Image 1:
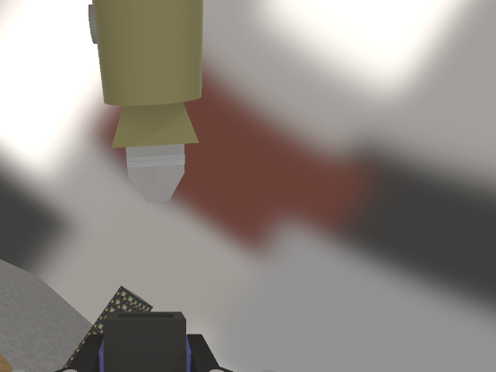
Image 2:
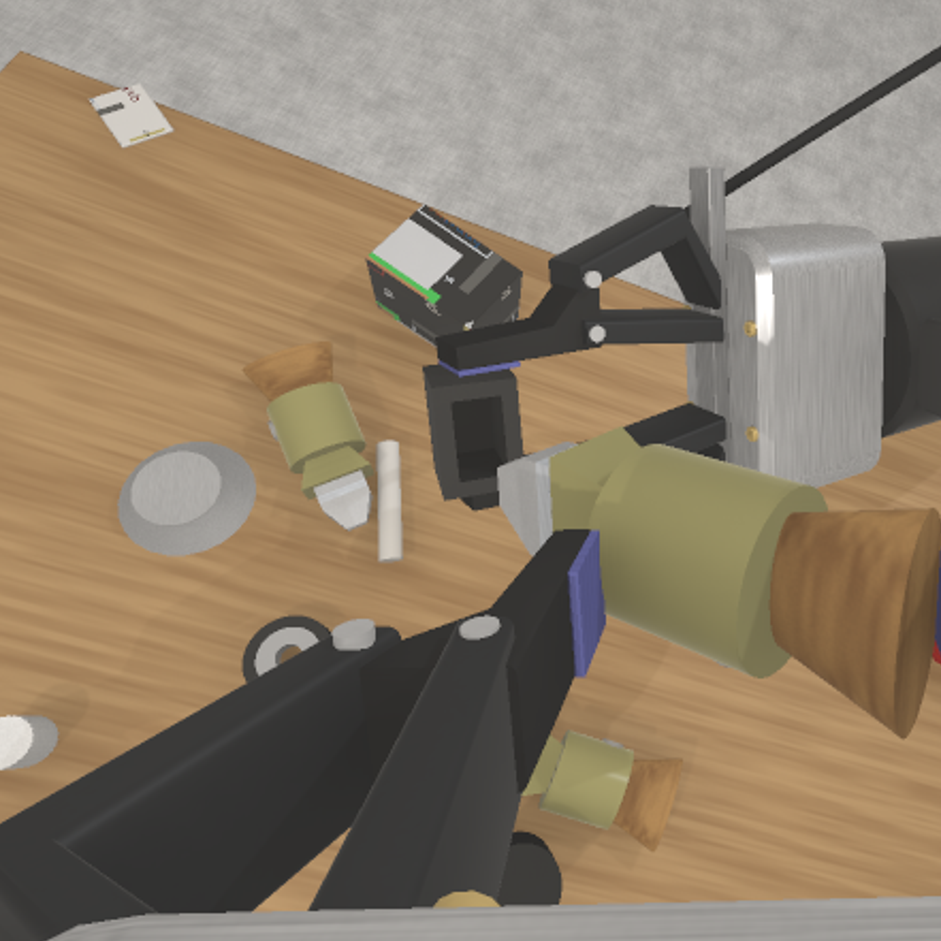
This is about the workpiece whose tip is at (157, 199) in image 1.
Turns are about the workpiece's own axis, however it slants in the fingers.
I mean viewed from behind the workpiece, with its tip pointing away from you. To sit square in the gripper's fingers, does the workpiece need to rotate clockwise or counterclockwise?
Counterclockwise

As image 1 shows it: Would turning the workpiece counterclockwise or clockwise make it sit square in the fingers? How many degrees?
Counterclockwise, 5°
